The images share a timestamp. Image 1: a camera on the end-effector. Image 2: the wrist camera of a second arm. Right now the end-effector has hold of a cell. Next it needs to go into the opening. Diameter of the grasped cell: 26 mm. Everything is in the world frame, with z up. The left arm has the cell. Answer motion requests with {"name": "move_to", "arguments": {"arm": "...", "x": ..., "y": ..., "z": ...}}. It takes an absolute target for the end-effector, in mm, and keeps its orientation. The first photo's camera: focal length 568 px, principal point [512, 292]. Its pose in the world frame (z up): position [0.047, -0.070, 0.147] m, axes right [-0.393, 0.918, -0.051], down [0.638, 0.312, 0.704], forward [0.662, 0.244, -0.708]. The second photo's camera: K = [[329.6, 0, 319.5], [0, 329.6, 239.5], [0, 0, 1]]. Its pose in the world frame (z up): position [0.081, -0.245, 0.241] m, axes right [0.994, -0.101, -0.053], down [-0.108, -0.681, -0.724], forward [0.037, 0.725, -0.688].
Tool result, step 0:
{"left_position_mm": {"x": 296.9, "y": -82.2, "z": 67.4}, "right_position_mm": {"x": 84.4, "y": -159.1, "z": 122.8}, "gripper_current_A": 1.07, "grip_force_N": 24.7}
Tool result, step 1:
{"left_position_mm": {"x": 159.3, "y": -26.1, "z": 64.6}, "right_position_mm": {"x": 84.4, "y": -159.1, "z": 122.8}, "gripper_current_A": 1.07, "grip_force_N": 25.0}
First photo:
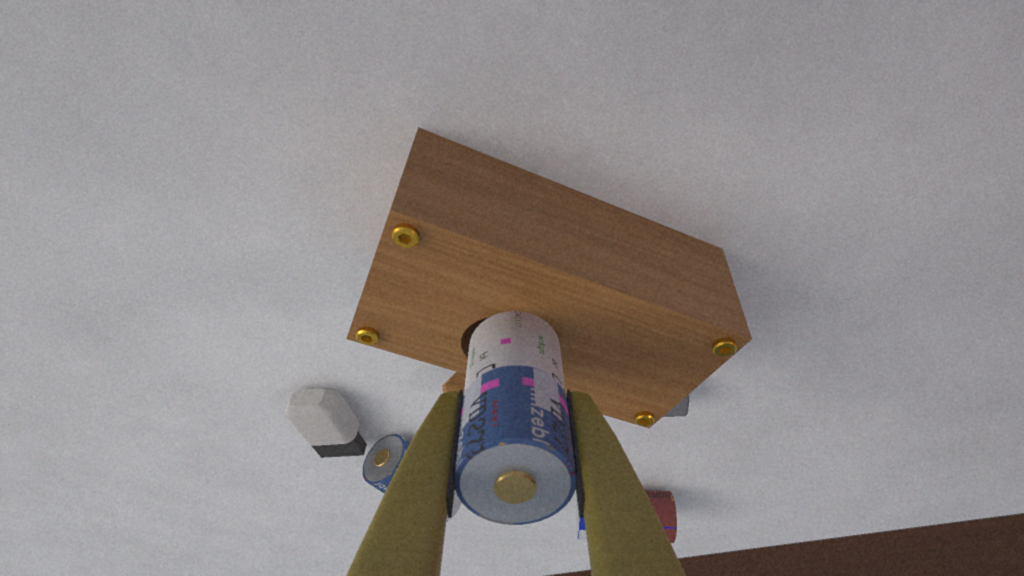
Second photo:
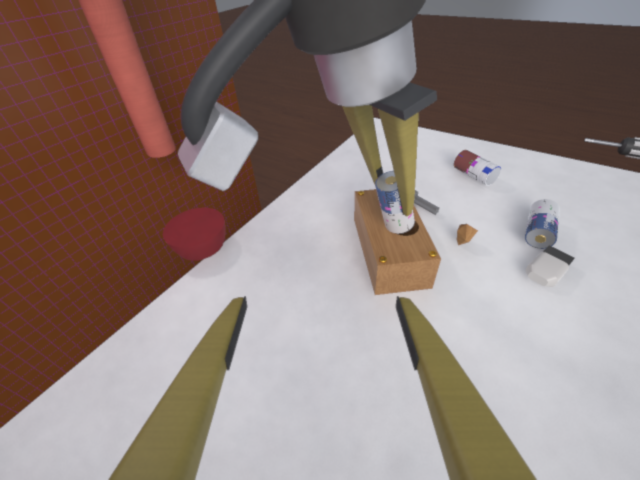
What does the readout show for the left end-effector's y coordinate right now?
-26.1
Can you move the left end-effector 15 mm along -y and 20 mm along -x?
{"name": "move_to", "arguments": {"arm": "left", "x": 139.3, "y": -41.1, "z": 64.6}}
